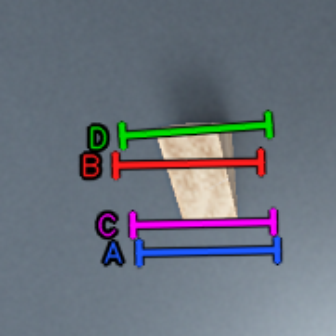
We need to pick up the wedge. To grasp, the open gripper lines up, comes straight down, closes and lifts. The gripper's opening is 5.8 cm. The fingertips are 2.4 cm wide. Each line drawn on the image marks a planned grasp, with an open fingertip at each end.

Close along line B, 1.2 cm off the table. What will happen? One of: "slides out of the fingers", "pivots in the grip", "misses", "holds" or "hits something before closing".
holds
